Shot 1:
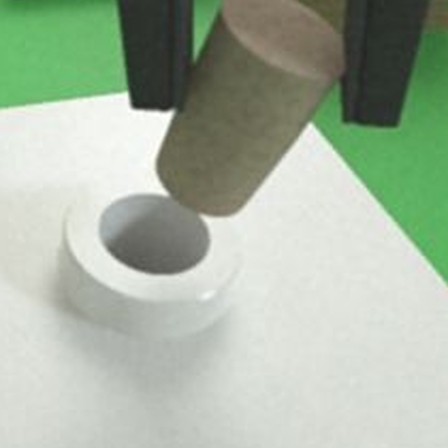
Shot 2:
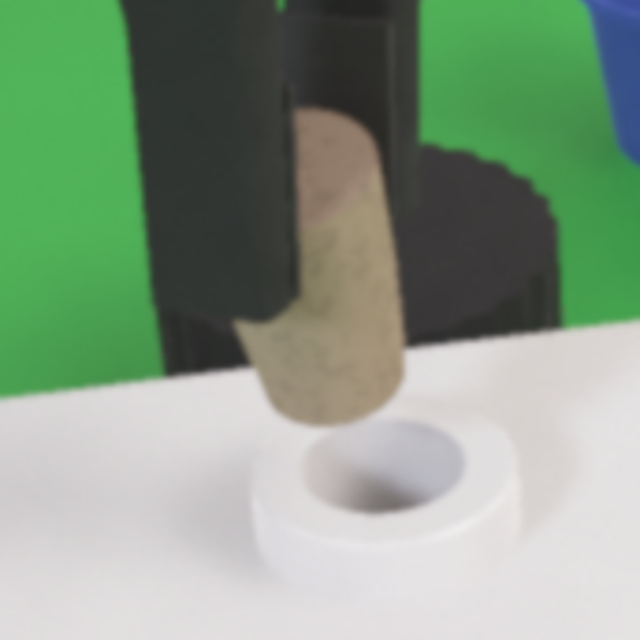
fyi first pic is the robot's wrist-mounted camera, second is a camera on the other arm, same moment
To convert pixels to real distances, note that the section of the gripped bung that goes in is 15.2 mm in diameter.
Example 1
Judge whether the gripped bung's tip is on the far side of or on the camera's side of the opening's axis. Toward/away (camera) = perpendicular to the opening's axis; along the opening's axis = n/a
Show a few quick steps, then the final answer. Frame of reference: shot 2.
Shot 2: tip at (334, 375), opening at (382, 465)
Shot 1: tip at (201, 178), opening at (154, 232)
Let g be the gap along the axis, d the offset away from shot 2's camera, and s the offset to the right in shot 2
s ≈ -3.6 mm
In shot 2 it looks 8.3 mm out along the axis: 0.82 g + 0.57 d + 0.01 s = 8.3
In shot 1 it looks 4.4 mm across the axis (right is positive): -0.88 d - 0.48 s = 4.4
Solving: g = 12.3 mm, d = -3.0 mm
Final answer: camera's side
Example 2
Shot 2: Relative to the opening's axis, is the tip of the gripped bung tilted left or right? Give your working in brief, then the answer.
Tip at (334, 375)
10 mm back along its center line: (314, 295)
If it were straight, that would be at (325, 280)
The difference has a component of 12.6 px left
At about 11.46 px/mm, that's 12.6 / 11.46 = 1.1 mm
Its top leans asin(1.1 / 10) = 6° that way, so its tip points right
Final answer: right
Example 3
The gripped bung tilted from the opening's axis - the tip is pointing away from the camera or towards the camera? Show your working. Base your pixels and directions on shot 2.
Tip at (334, 375)
10 mm back along its center line: (314, 295)
If it were straight, that would be at (325, 280)
The difference has a component of 11.2 px towards the camera
At about 5.9 px/mm, that's 11.2 / 5.9 = 1.9 mm
Its top leans asin(1.9 / 10) = 11° that way, so its tip points away from the camera
Final answer: away
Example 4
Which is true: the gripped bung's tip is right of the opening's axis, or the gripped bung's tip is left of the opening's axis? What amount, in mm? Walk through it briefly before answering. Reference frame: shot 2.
Tip at (334, 375), opening at (382, 465)
Gap along the axis ≈ 12.3 mm
Pushed straight in, it lands at (345, 487)
Its miss has a component of 38.9 px left
Scale that way ≈ 10.88 px/mm
Offset = 38.9 / 10.88 = 3.6 mm
Final answer: left, 3.6 mm
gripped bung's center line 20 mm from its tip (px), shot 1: (269, 60)
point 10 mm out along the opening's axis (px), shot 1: (166, 176)
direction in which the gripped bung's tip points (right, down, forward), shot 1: [-0.38, 0.77, 0.51]
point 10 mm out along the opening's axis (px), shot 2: (374, 375)
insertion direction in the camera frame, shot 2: [0.13, 0.86, 0.50]
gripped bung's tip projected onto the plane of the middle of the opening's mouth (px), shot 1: (184, 248)
